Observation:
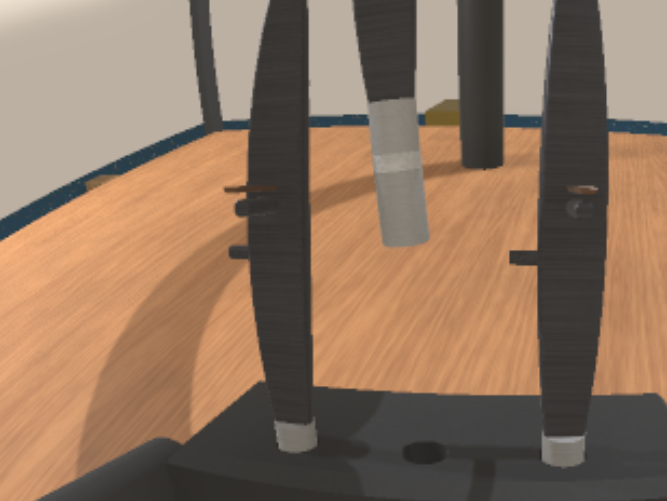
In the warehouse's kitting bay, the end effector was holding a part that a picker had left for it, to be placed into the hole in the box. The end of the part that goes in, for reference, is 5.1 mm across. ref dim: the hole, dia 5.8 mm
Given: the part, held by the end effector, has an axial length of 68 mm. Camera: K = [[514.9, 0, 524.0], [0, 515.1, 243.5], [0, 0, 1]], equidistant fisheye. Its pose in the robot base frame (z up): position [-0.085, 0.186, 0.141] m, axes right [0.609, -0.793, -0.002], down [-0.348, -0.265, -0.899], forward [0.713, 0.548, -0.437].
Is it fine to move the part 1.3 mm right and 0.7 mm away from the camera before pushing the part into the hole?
Not yet. Swing the part's tail end 6.6 degrees right and 4.1 degrees away from the camera, pivoting on its tip. Then make that move, and slide it straight in.
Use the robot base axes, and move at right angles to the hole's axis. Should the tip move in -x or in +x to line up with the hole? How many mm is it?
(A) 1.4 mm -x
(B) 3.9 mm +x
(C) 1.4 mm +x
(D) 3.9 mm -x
C
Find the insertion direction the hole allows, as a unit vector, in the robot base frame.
[-0.28, -0.18, -0.94]
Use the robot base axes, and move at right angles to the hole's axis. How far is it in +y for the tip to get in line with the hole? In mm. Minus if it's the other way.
-0.3
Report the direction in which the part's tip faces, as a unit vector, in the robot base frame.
[-0.14, -0.21, -0.97]
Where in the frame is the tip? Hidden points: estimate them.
(406, 242)
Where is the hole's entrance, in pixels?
(424, 452)
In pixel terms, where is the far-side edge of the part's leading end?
(406, 238)
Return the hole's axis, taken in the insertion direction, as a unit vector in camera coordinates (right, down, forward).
[-0.02, 0.99, 0.11]
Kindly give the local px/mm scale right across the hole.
8.3
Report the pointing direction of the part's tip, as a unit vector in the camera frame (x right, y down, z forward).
[0.08, 0.97, 0.21]
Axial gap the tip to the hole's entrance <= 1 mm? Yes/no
no
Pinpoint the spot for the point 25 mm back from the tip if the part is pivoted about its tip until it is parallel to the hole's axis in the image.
(412, 11)
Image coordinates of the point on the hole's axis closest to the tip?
(418, 241)
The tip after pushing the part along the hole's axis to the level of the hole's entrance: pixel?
(414, 455)
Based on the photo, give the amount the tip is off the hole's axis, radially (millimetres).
1.5 mm
